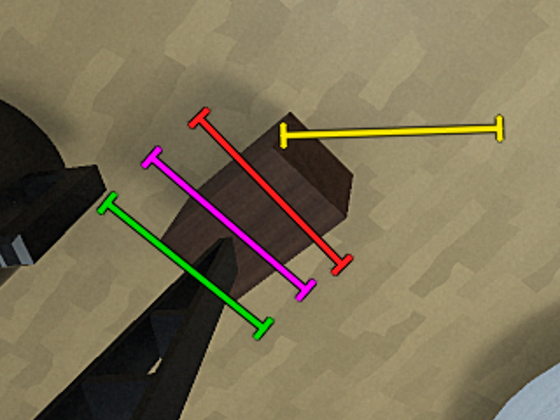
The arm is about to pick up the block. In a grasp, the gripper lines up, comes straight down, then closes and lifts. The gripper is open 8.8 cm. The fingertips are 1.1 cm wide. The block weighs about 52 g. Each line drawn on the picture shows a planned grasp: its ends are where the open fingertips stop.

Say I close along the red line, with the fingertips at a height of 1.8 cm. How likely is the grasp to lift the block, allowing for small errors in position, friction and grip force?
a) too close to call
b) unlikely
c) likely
c
